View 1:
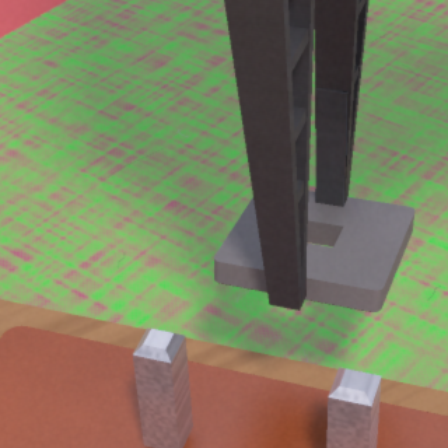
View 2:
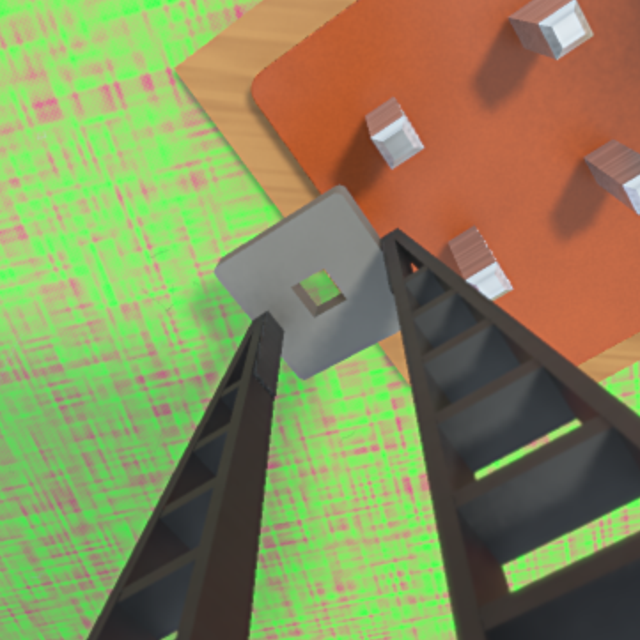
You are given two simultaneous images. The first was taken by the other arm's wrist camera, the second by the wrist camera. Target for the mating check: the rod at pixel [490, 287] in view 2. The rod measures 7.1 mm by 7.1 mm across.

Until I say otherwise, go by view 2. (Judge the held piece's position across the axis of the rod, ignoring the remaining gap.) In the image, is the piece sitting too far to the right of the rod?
No
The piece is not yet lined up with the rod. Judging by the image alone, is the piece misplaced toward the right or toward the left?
Toward the left
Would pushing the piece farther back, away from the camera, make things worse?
No
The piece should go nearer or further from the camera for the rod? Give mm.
Further, 10.9 mm.
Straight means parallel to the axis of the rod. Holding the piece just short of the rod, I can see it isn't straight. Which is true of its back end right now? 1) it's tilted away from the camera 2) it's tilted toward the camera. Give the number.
1
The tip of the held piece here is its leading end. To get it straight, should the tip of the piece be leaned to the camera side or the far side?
Lean it 2.6° to the far side.
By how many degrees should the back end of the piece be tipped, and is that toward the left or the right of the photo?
7.7°, toward the right.
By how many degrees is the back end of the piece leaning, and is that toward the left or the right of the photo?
7.7°, toward the left.
